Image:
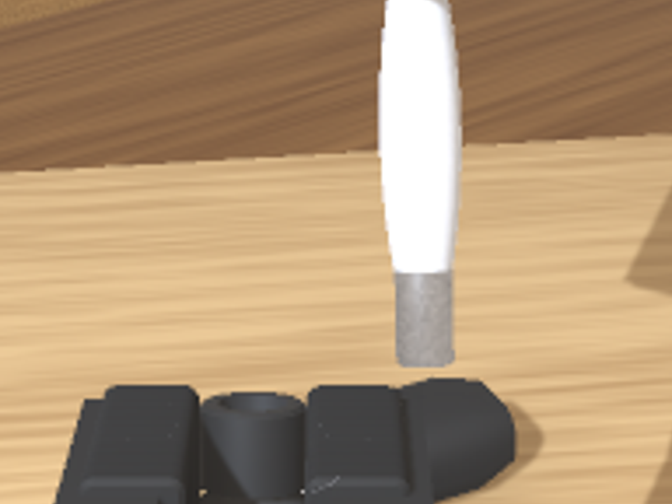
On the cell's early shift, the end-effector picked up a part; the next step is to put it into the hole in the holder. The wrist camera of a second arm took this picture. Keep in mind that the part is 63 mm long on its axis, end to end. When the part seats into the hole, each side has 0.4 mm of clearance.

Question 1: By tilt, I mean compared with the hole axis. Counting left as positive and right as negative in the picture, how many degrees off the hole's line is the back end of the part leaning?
2°
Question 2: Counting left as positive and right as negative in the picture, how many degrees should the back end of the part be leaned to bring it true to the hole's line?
-2°
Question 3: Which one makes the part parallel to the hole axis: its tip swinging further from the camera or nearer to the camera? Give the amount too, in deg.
2 deg further
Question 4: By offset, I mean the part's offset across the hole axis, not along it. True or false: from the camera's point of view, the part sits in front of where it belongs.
False
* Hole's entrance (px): (253,402)
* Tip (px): (425,363)
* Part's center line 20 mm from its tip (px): (421,155)
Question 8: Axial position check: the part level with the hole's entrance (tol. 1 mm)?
Yes
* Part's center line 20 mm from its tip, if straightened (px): (429,156)
